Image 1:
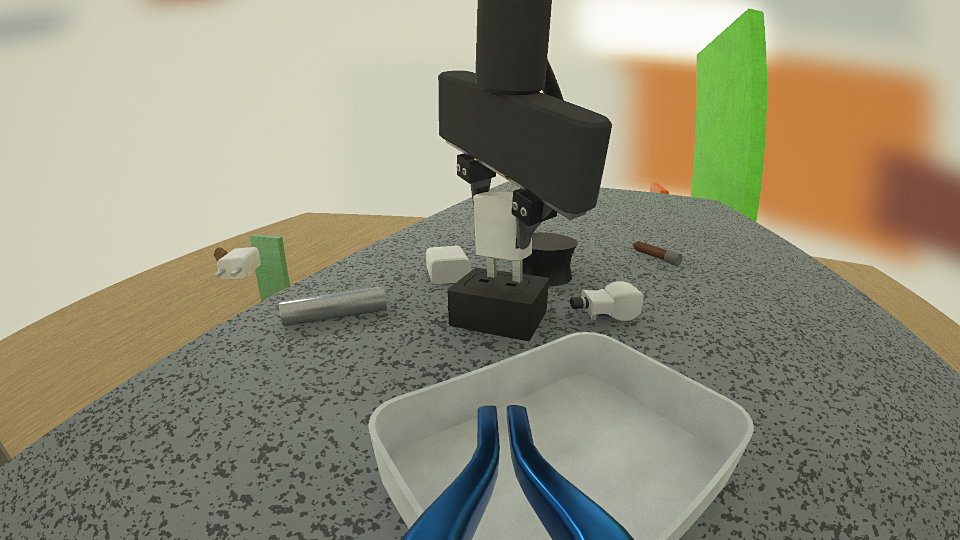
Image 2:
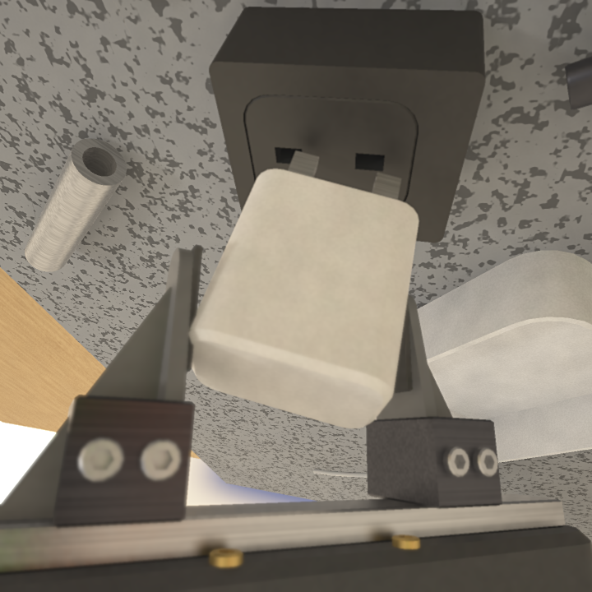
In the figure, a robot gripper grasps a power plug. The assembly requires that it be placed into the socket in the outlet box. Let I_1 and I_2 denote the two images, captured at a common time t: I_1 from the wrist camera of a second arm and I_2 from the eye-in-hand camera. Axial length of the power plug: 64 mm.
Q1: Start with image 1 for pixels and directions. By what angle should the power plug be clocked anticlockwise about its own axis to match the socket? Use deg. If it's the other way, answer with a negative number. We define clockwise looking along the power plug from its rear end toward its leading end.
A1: 11
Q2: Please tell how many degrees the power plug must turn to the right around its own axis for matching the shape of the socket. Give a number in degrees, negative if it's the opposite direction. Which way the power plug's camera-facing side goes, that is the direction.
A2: 11
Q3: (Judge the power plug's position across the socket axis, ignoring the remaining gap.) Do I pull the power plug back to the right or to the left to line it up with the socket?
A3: left
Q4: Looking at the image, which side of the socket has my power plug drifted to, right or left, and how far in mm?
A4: Right, 5 mm
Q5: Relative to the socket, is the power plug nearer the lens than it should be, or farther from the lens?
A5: Nearer
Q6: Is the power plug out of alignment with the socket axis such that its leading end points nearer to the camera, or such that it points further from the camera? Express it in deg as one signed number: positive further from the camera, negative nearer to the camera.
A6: -1
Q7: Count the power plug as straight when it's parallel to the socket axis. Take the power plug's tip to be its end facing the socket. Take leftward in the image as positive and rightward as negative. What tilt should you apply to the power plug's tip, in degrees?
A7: 2°
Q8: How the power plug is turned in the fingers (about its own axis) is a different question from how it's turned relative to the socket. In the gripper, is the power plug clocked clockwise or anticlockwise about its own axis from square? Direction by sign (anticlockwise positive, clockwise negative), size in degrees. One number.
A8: 21
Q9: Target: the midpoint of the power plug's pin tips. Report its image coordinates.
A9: [504, 279]
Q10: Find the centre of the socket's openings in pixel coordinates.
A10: [497, 282]
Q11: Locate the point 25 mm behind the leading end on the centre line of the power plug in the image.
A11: [503, 246]
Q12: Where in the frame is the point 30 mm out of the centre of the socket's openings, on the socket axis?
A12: [498, 244]
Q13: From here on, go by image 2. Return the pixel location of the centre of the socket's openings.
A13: [328, 159]
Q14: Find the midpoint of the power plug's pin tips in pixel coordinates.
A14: [347, 169]
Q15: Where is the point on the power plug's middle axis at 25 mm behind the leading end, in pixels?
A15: [326, 238]
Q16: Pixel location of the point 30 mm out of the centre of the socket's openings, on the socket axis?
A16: [306, 241]
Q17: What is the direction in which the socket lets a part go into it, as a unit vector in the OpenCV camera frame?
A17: [0.21, -0.80, 0.56]
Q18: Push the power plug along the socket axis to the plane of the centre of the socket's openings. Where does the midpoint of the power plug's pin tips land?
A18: [349, 160]
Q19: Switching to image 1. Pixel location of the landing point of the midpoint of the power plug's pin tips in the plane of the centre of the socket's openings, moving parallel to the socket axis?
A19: [504, 283]
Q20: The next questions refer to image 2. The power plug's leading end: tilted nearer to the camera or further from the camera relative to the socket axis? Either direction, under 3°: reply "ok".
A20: ok
